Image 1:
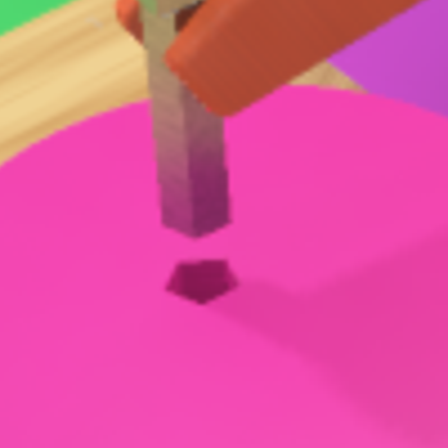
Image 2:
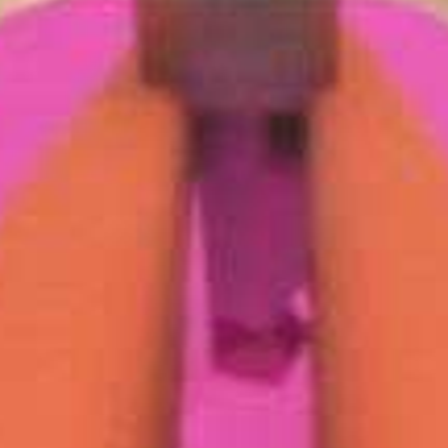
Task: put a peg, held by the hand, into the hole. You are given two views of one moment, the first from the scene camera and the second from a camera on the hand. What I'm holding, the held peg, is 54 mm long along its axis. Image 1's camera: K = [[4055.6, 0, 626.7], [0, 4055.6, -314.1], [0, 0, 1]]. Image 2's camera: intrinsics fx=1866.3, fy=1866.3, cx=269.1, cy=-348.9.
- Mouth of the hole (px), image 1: (202, 279)
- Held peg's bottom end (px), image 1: (197, 217)
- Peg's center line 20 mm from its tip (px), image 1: (186, 91)
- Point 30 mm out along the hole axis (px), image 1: (186, 90)
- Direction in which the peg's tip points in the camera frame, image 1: [0.01, 0.85, 0.53]
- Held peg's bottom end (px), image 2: (252, 282)
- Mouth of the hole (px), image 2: (256, 335)
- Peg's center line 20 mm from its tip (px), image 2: (247, 159)
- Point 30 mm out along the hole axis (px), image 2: (253, 164)
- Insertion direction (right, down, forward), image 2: [0.00, 0.70, 0.72]
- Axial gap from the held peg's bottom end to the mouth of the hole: 10.3 mm
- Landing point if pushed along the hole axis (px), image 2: (254, 335)
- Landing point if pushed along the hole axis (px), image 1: (203, 280)

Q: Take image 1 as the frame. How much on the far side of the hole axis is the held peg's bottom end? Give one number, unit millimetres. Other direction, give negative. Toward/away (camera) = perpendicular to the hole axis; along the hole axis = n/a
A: -0.2

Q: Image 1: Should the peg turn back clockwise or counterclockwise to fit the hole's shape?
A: counterclockwise

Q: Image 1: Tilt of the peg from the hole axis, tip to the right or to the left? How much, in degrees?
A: 0°

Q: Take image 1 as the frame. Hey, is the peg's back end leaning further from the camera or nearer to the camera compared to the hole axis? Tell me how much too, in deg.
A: 1° nearer
